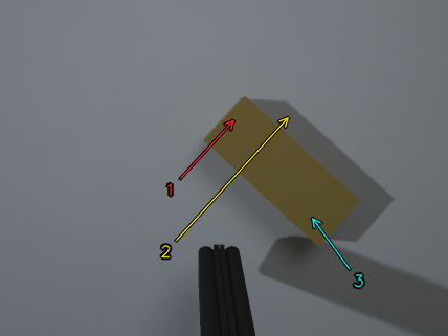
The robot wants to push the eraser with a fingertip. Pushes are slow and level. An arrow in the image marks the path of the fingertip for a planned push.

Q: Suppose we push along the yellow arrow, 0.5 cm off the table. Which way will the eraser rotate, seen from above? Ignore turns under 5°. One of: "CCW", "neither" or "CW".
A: CW
